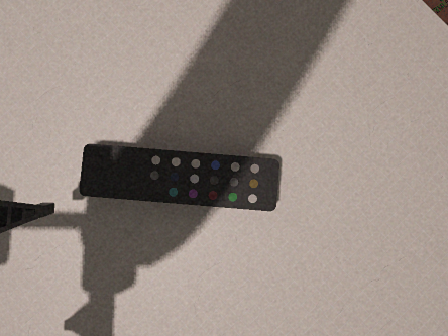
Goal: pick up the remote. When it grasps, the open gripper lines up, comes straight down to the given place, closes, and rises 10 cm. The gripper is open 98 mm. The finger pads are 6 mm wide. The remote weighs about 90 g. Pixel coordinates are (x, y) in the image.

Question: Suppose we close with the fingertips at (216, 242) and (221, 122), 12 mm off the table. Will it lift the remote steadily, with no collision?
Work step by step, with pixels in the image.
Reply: Way in: clear.
The fingers overlap it by 5 mm from their tips.
Width at the pads: 42 mm
Once gripped, the pads press on it head-on.
Weight: about 90 g
Center of mass: (181, 176), 31 mm horizontally from the middle of where it's gripped
The pads can hold that.
Answer: Yes.
